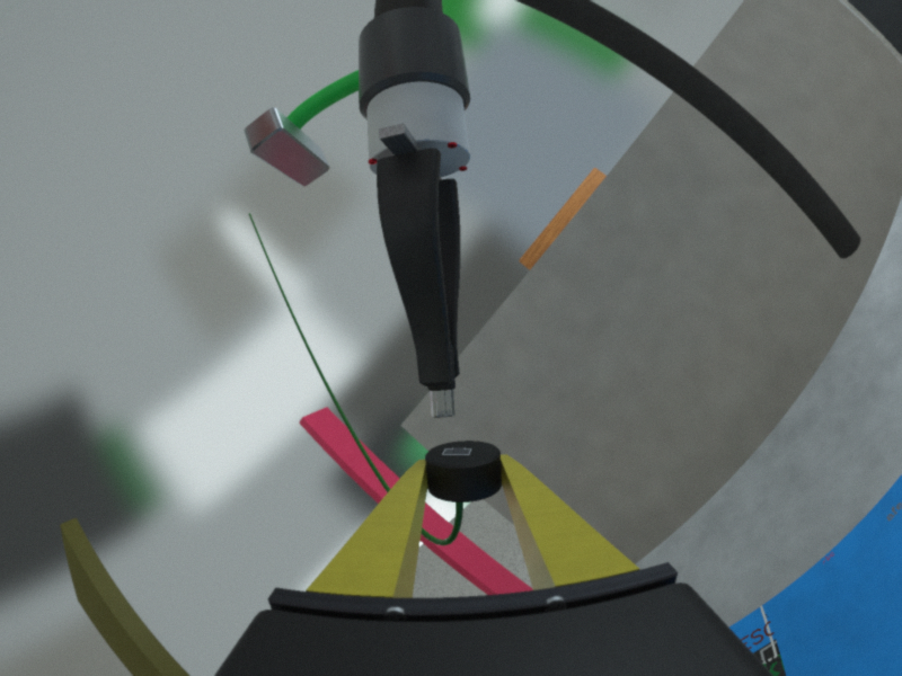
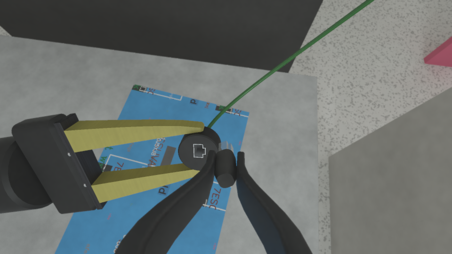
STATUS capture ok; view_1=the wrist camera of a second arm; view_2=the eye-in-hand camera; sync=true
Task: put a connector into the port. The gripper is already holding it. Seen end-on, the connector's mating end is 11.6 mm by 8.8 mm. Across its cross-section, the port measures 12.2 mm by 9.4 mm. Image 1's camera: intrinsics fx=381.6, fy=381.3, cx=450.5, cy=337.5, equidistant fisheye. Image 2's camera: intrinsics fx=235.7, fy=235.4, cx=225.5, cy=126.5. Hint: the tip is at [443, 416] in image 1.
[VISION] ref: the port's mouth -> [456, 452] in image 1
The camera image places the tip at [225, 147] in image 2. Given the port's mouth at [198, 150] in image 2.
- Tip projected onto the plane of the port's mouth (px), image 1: [444, 437]
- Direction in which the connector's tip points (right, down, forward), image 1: [0.06, 1.00, -0.01]
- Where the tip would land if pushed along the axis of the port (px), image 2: [226, 140]
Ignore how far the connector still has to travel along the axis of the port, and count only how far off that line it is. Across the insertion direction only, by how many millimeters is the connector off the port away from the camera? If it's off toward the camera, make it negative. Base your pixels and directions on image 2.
-15.5 mm
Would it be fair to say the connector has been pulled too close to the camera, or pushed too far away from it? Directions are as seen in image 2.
pulled
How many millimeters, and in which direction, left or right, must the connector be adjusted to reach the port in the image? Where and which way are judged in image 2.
21.3 mm, left
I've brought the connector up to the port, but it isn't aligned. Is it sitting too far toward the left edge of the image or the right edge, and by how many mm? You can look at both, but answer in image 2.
The right edge, 21.3 mm
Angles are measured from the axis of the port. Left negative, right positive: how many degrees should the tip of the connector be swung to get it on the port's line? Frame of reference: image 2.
3°
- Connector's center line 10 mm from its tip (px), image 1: [442, 398]
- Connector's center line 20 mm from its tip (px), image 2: [225, 161]
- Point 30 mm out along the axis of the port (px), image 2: [191, 171]
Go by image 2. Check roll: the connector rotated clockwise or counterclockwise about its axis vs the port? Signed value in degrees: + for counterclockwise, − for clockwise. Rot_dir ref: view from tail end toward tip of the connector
24
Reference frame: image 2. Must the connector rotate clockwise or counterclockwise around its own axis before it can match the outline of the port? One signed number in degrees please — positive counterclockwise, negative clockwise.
-24
